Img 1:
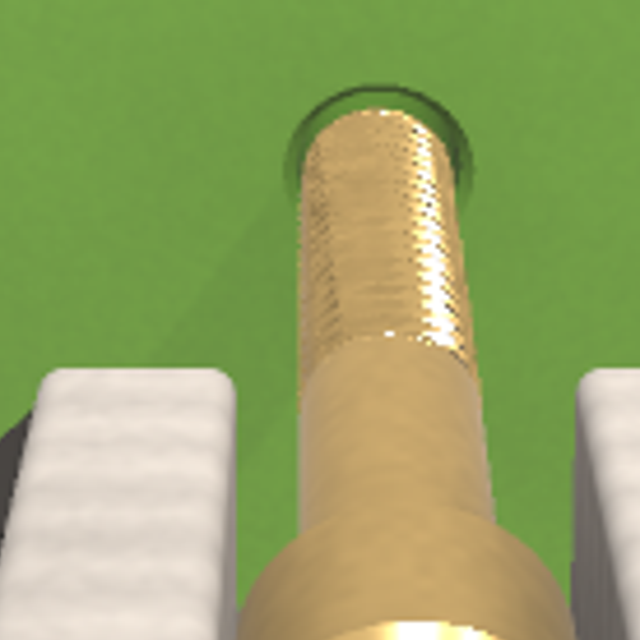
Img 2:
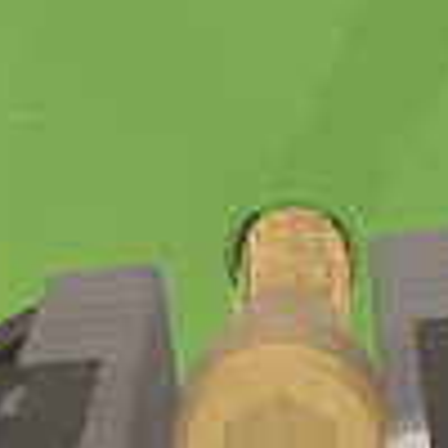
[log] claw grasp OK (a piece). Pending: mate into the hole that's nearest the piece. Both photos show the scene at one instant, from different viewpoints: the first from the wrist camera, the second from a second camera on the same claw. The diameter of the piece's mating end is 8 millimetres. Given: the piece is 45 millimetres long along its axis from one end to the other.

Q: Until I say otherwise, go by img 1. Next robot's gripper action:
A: It's lined up and straight, so slide it straight in.
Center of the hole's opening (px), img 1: (379, 172)
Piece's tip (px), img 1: (376, 174)
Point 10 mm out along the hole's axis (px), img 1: (384, 266)
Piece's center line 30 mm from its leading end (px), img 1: (396, 519)
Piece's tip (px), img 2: (293, 256)
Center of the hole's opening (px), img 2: (291, 256)
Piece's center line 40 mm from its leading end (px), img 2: (283, 422)
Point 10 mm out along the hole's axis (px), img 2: (289, 290)
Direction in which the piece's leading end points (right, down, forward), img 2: [0.03, -0.20, 0.98]
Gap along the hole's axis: 0.2 mm
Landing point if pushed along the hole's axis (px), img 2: (293, 255)
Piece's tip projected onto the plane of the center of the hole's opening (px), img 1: (376, 172)
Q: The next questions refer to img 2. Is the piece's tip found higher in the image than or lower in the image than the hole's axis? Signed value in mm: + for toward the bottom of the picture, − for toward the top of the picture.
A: 0.0
